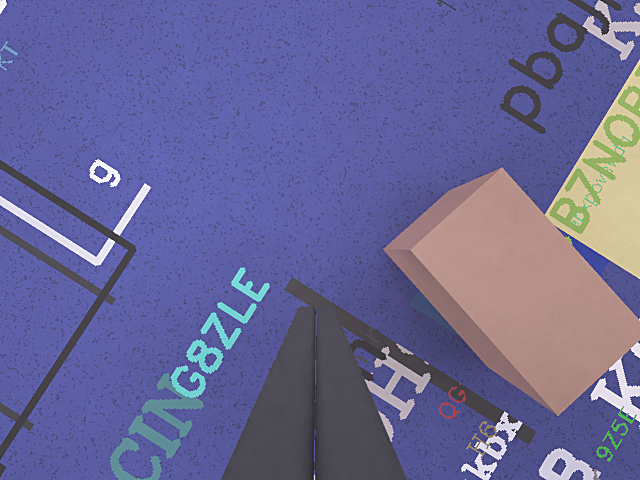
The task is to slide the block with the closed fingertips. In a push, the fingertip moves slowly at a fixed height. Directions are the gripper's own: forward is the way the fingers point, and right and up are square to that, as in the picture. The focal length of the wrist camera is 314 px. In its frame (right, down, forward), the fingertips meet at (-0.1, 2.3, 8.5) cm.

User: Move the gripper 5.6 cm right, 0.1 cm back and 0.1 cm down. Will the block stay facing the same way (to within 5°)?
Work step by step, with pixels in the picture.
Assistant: The push goes from (316, 325) to (518, 332).
In the picture, it goes mostly right.
The center of mass is at (493, 283). Projected to the push's height, it's at (508, 286).
The push's line passes below the center of mass.
Pushing right, below the center of mass, turns it counterclockwise.
Answer: No
